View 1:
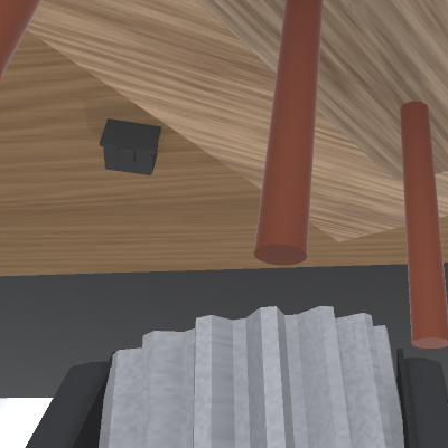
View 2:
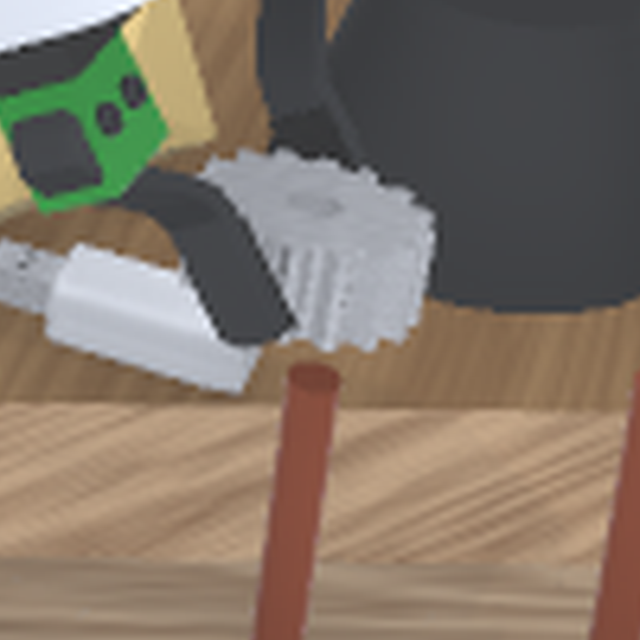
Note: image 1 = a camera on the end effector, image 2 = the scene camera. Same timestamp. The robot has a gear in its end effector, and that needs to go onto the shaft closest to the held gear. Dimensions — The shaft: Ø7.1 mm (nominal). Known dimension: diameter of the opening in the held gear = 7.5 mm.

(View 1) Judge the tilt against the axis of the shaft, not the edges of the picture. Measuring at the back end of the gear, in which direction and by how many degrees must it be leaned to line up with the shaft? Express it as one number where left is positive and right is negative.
+9°
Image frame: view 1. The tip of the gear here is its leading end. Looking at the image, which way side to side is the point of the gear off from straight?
Left
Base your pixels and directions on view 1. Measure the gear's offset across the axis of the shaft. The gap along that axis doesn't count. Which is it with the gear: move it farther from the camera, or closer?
Move it farther from the camera, 3.1 mm.
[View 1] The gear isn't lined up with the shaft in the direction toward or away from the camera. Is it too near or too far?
Too near
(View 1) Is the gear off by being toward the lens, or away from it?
Toward the lens, 3.1 mm.
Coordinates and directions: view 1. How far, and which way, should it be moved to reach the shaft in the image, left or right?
2.1 mm right
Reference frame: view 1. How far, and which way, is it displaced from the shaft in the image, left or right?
2.1 mm left
